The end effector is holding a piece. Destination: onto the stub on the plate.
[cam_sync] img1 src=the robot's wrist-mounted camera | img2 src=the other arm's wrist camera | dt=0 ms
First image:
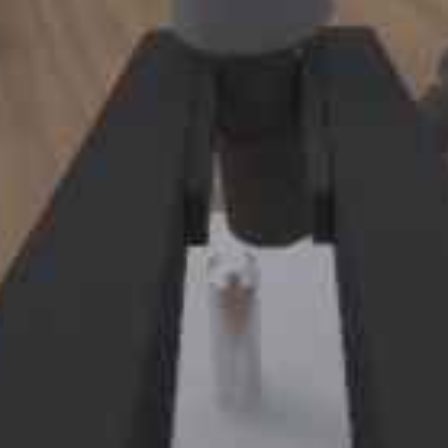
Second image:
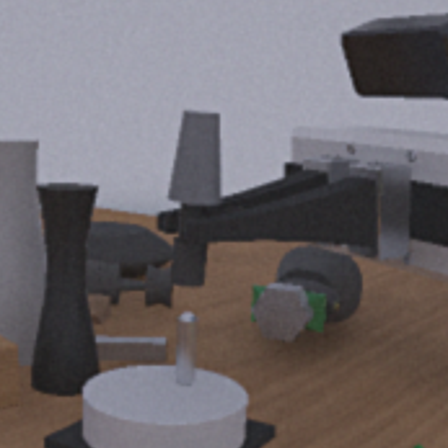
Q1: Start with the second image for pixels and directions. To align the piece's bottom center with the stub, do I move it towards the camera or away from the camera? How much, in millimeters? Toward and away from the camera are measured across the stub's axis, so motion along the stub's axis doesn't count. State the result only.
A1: 6.0 mm towards
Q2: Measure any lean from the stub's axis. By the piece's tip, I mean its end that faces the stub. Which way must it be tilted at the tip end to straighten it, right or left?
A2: right
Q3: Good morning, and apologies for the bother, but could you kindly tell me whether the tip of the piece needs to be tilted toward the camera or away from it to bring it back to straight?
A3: Toward
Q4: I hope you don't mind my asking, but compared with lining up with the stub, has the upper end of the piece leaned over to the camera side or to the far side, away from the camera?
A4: Camera side
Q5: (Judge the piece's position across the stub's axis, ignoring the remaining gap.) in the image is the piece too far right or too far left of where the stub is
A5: too far left
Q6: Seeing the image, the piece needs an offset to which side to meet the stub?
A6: The right
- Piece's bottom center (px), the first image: [273, 215]
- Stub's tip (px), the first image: [232, 260]
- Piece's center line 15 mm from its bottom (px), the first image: [263, 115]
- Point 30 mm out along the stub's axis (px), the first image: [224, 65]
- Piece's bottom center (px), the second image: [187, 282]
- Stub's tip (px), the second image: [188, 314]
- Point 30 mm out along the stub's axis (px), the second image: [192, 228]
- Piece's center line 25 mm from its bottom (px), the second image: [193, 212]
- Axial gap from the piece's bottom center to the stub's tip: 9.7 mm
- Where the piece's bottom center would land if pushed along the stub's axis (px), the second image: [186, 310]
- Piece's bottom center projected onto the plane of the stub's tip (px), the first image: [274, 274]
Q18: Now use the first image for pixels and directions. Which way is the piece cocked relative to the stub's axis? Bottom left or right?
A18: Right
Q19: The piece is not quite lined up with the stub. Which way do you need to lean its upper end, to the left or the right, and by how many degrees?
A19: To the right, 4°
